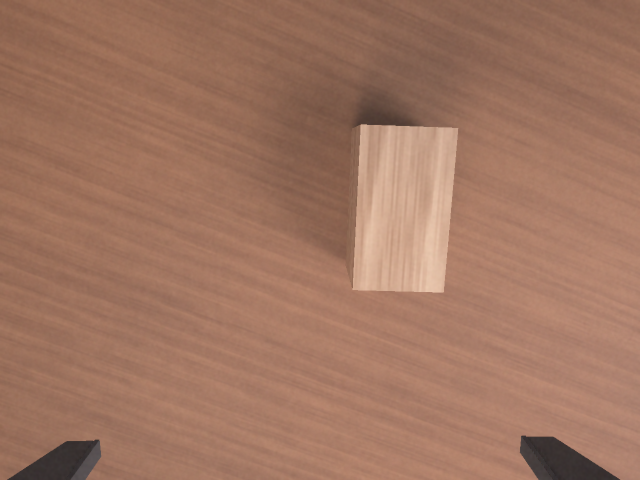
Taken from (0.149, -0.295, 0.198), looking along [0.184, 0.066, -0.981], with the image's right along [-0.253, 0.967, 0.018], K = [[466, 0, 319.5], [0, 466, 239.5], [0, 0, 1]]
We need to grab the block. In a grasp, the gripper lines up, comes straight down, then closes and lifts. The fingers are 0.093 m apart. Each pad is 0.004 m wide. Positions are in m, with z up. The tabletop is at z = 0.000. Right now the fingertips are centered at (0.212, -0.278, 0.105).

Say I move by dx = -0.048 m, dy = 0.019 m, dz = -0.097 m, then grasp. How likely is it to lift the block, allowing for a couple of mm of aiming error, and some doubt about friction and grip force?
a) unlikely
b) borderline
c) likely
c

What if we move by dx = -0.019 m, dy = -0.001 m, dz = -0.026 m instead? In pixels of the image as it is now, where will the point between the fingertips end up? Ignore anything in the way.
(324, 322)

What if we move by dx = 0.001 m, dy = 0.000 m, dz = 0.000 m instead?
(309, 450)

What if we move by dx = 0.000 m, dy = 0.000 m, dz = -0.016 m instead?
(312, 406)

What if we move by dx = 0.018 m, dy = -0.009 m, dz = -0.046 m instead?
(271, 399)

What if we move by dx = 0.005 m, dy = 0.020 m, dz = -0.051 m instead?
(364, 375)

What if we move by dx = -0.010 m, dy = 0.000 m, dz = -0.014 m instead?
(322, 372)

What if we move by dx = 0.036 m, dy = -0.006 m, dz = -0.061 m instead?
(270, 423)
